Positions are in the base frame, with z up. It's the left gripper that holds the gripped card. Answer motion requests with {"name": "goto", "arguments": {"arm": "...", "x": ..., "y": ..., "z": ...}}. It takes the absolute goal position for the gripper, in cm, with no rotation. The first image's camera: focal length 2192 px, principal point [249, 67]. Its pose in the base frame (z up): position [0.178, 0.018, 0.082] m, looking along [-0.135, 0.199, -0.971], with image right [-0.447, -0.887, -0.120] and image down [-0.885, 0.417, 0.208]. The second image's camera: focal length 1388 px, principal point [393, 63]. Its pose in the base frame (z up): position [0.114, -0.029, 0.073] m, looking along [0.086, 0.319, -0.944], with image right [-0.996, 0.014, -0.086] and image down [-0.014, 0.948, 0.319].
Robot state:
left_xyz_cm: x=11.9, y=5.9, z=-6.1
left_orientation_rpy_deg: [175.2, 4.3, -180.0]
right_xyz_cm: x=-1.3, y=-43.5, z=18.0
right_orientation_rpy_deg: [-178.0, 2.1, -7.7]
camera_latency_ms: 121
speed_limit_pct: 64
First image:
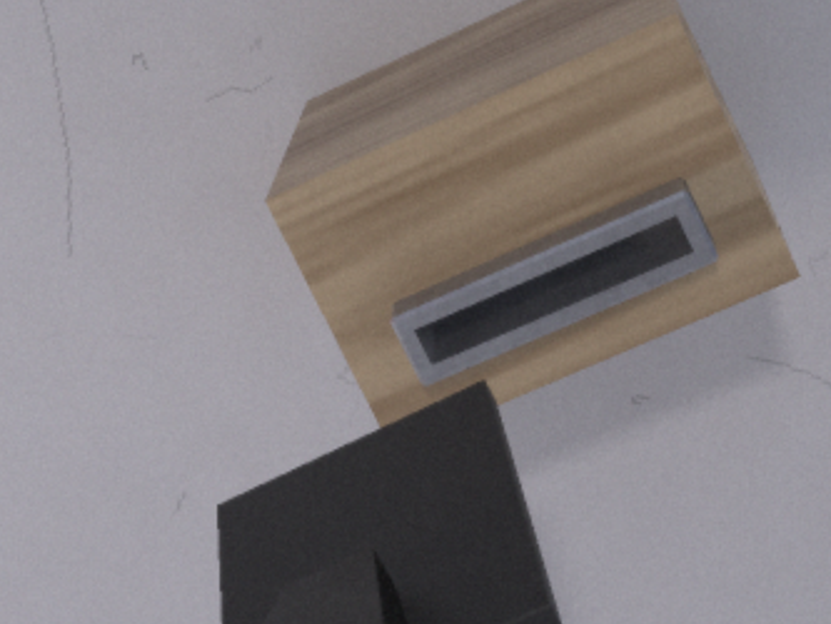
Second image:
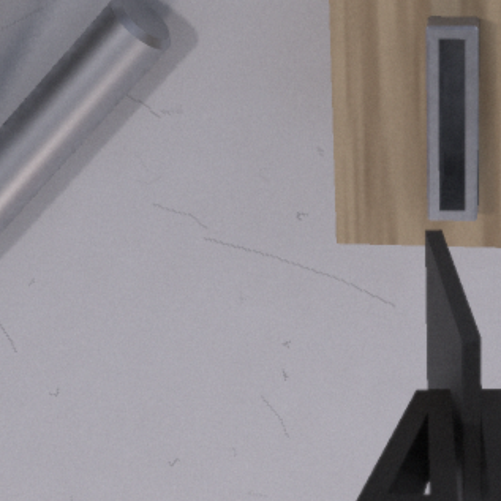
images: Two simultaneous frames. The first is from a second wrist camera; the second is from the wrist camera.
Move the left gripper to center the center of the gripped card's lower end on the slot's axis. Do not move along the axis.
{"name": "goto", "arguments": {"arm": "left", "x": 11.8, "y": 4.2, "z": -6.1}}
